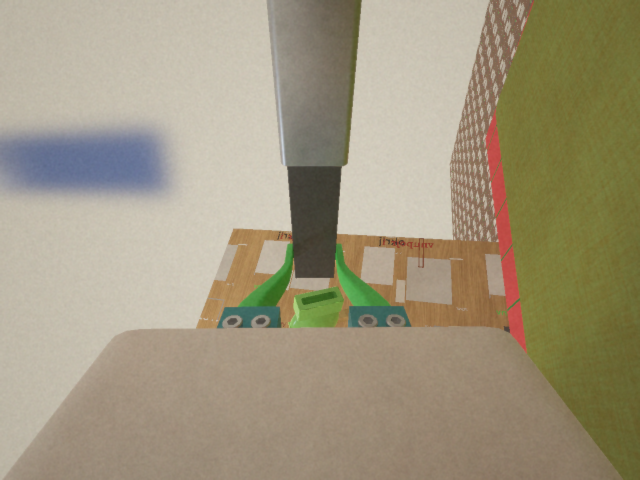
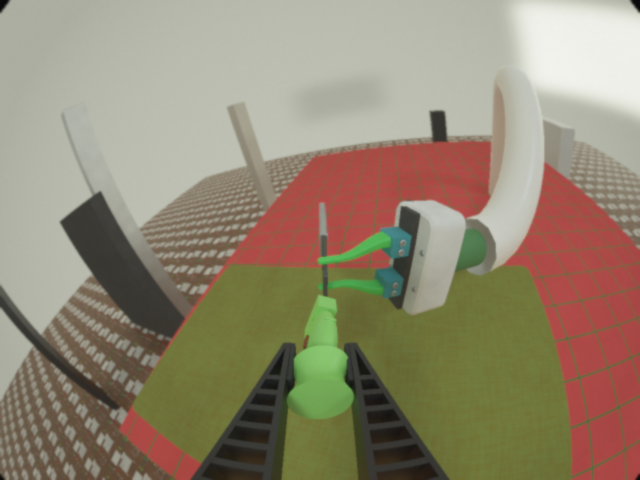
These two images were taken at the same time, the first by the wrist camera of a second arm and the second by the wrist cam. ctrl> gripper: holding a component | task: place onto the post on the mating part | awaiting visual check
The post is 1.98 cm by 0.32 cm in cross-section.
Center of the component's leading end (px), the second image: [319, 315]
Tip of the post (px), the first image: [314, 276]
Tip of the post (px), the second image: [325, 288]
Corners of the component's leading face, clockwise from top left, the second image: [318, 294], [336, 299], [321, 333], [304, 329]
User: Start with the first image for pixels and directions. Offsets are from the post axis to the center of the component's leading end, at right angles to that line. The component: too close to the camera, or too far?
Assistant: Too far
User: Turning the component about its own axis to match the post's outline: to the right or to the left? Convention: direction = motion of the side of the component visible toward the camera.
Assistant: Left
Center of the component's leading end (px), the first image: [319, 297]
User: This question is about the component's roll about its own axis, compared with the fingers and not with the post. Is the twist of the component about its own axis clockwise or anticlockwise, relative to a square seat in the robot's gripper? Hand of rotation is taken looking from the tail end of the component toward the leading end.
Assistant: Clockwise
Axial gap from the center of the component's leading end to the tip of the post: 24 mm
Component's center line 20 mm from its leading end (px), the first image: [315, 316]
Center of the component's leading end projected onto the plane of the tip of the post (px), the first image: [320, 270]
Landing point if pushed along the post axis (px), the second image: [319, 291]
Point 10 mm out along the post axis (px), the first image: [314, 288]
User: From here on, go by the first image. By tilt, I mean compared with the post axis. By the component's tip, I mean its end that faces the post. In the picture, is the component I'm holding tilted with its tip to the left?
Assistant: No
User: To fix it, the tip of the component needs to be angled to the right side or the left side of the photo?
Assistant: It needs to be angled to the left side.
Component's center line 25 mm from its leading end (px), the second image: [319, 342]
